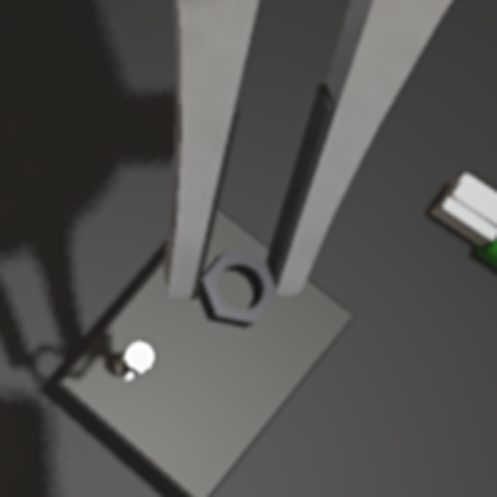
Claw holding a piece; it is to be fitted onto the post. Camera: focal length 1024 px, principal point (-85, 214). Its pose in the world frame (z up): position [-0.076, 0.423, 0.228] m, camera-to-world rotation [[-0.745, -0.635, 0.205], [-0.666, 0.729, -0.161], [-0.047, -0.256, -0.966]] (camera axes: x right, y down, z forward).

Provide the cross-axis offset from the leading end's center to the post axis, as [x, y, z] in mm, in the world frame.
[0.4, -0.4, 0.0]
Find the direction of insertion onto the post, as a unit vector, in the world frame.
[0.00, 0.00, -1.00]
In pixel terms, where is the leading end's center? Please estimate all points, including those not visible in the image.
(229, 293)
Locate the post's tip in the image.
(139, 355)
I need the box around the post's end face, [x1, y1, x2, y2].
[126, 343, 152, 368]
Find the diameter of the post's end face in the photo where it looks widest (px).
27
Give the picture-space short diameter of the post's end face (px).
25
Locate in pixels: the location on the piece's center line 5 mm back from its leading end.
(240, 287)
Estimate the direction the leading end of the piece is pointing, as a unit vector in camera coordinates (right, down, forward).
[-0.02, 0.25, 0.97]
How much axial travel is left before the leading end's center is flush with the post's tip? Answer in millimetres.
Unclear from nearly end-on: roughly 78 to 102 mm. A look from the side would help.
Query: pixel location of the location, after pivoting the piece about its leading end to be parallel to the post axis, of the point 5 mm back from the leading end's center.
(238, 286)
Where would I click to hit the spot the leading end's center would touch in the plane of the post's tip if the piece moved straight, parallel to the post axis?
(140, 358)
